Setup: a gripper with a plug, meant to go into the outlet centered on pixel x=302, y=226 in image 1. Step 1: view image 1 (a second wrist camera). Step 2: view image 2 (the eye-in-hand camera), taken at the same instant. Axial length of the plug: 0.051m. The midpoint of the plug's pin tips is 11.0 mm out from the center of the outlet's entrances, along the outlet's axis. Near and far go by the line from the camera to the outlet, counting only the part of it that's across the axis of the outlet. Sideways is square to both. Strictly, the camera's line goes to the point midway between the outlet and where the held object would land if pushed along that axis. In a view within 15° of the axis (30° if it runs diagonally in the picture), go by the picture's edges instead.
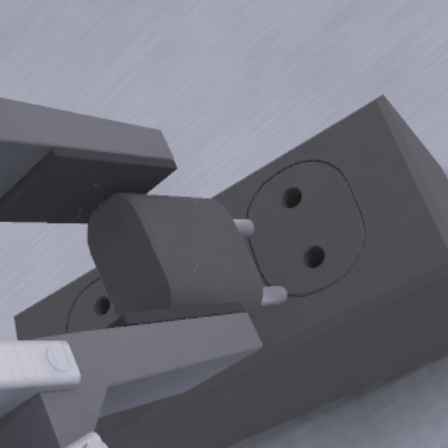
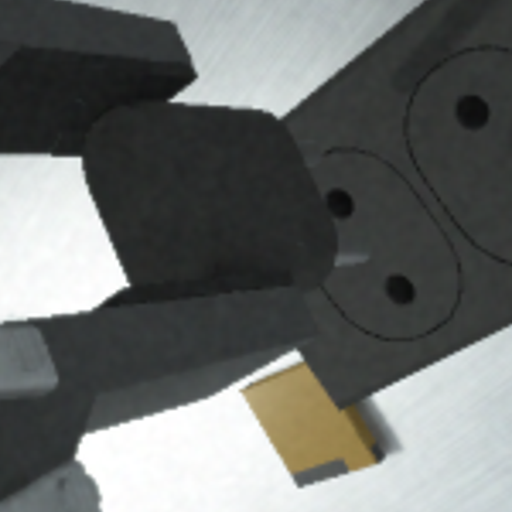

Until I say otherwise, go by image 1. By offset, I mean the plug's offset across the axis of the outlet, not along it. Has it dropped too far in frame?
Yes

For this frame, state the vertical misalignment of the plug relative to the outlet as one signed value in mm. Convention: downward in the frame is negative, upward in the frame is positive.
-12.6 mm

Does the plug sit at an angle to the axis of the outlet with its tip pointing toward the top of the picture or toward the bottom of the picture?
up

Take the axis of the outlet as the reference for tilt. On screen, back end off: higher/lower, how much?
Lower, 18°

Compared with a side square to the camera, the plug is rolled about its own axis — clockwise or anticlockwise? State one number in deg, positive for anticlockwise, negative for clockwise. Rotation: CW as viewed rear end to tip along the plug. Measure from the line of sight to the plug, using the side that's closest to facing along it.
28
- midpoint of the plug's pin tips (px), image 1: (263, 260)
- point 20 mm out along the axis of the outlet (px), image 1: (265, 197)
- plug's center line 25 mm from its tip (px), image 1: (204, 262)
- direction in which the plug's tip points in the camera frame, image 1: [0.66, -0.04, 0.75]
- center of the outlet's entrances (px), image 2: (369, 246)
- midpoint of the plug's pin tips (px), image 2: (337, 200)
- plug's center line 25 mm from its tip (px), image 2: (252, 202)
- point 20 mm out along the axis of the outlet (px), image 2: (309, 290)
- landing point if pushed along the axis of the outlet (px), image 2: (370, 178)
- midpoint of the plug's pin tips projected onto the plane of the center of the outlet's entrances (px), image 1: (284, 274)

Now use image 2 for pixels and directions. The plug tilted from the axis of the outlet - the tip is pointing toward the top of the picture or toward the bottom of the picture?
down

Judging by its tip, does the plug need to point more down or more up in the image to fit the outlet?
up
